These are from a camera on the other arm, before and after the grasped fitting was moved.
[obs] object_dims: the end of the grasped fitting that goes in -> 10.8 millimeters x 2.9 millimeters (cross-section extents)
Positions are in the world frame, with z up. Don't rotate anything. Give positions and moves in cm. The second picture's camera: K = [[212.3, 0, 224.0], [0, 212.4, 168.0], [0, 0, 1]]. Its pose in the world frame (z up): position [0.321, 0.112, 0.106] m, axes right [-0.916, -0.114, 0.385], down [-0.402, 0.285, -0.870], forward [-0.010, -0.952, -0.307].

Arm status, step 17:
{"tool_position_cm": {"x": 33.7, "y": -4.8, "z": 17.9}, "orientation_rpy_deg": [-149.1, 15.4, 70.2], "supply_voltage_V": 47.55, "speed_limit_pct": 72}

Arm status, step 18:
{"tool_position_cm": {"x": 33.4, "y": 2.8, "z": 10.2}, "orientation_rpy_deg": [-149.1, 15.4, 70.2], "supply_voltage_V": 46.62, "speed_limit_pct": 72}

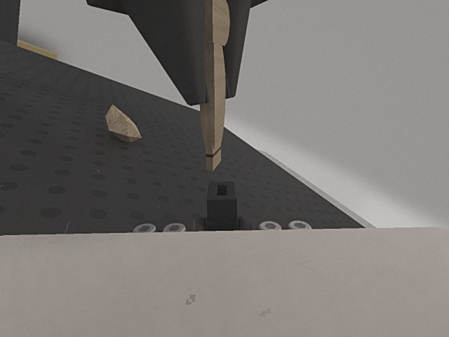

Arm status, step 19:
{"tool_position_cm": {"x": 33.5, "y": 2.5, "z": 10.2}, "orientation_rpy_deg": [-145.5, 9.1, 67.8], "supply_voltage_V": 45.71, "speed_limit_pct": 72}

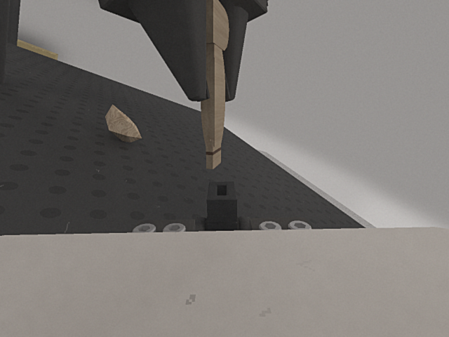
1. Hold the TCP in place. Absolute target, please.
{"x": 33.5, "y": 2.5, "z": 10.2}

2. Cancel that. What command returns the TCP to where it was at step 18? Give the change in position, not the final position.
{"x": -0.1, "y": 0.3, "z": 0.0}

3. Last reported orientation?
[-145.5, 9.1, 67.8]

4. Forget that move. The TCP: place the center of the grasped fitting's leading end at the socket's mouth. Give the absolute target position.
{"x": 32.8, "y": 2.7, "z": 9.4}
